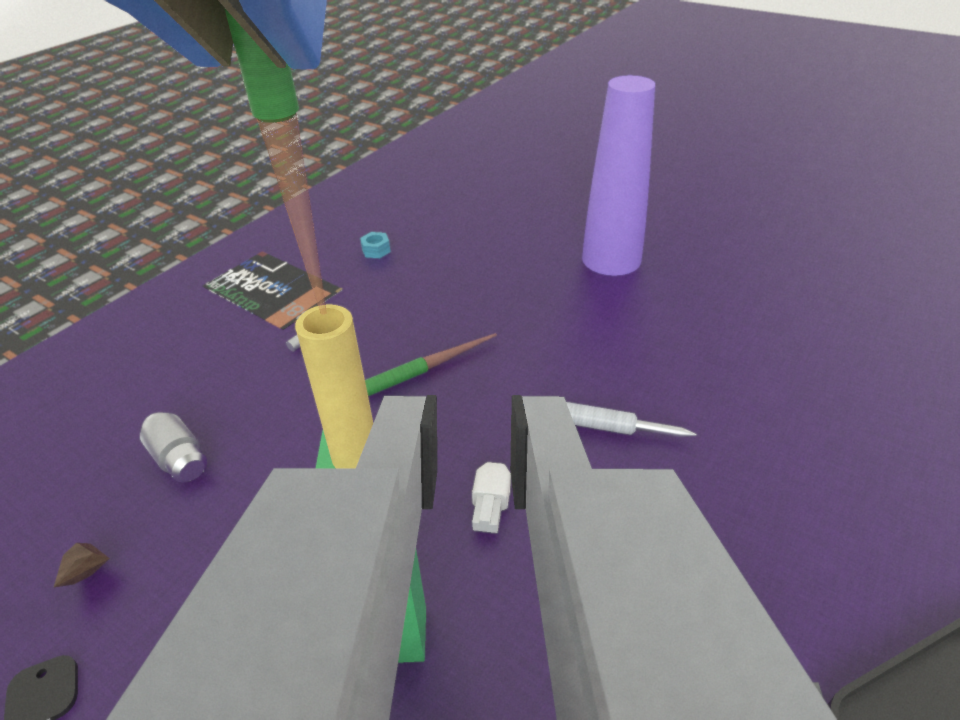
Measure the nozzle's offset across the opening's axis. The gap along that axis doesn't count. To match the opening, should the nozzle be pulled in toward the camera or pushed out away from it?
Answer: Pushed out
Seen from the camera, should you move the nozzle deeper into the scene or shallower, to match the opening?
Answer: Deeper
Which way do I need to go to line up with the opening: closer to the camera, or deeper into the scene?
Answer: Deeper into the scene.
